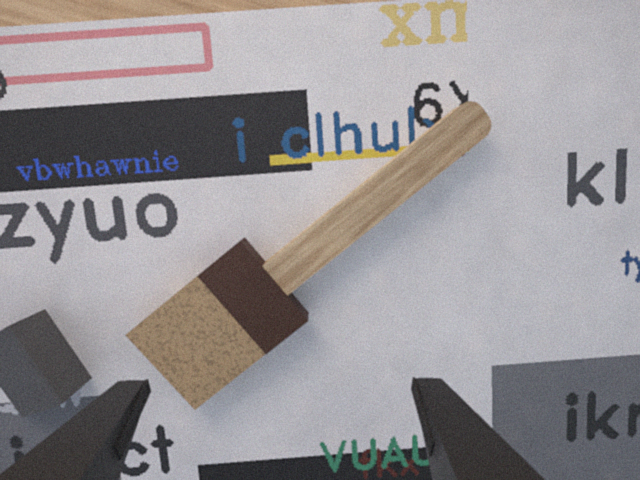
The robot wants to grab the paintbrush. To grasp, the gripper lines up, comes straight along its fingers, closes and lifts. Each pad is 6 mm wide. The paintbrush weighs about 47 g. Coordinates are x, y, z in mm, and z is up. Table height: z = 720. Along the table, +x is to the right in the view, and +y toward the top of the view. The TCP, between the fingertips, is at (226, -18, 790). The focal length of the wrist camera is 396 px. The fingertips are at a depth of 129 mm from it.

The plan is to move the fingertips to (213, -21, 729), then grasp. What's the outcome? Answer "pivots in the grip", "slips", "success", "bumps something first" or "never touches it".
bumps something first
